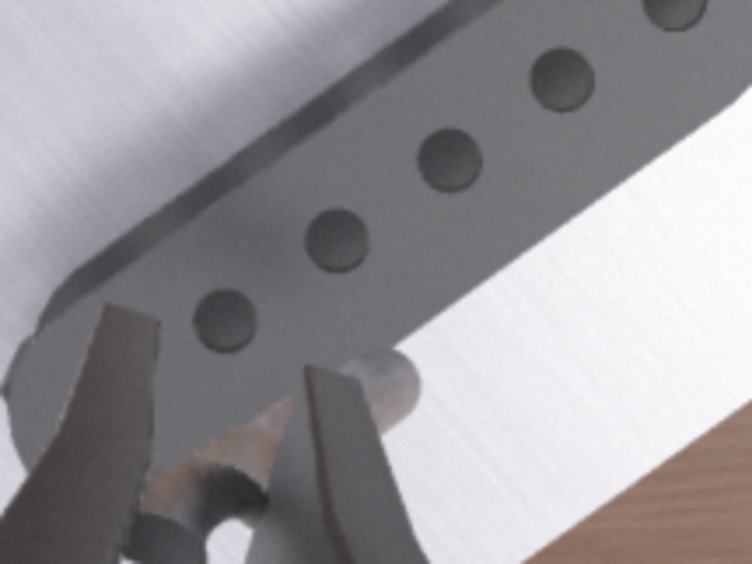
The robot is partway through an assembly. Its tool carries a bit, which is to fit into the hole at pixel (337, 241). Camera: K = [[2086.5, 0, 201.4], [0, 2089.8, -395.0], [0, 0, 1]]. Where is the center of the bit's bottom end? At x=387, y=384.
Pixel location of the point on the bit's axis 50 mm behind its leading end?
x=294, y=446
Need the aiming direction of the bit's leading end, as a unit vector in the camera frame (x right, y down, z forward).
[0.26, 0.23, 0.94]
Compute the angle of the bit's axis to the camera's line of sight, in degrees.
12 degrees
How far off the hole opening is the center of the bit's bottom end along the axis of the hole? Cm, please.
Unclear when looking along the axis: about 0.6 to 3.6 cm. A side view would help.
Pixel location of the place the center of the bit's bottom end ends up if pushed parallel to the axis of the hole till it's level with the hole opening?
x=379, y=308
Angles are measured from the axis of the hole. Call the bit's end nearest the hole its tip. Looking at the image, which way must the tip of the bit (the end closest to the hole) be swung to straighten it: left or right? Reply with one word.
left
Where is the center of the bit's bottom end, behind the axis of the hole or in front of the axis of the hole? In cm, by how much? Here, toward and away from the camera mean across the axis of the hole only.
Behind, 0.9 cm
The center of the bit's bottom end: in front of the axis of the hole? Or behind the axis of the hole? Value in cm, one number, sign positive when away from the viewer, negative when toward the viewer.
0.9
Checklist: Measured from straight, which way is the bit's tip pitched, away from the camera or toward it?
The tip is pitched 12° away from the camera.
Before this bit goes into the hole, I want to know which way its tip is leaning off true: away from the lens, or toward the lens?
Away from the lens
